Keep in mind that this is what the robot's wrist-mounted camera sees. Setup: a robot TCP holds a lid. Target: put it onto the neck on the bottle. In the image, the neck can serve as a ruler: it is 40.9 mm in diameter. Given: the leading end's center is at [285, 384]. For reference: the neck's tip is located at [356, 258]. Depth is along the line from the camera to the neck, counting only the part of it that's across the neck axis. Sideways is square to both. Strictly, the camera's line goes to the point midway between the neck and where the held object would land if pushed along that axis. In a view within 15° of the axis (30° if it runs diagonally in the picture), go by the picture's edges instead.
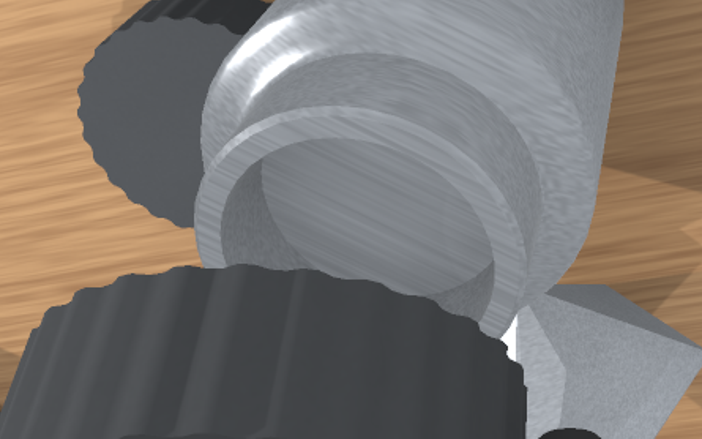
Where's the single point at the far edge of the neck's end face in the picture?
[304, 366]
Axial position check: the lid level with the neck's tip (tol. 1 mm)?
no
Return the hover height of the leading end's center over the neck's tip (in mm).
23.8 mm
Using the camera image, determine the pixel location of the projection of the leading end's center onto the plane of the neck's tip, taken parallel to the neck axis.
[359, 230]
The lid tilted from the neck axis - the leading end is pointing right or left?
left
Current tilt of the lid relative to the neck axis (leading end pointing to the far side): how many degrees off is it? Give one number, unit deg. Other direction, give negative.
-18
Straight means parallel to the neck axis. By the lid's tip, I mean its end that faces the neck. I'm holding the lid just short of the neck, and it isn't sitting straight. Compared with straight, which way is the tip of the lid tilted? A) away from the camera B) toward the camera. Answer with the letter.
B
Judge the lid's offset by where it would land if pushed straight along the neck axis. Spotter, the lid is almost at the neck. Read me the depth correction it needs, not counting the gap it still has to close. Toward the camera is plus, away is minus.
-4.0 mm
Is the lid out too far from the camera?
No
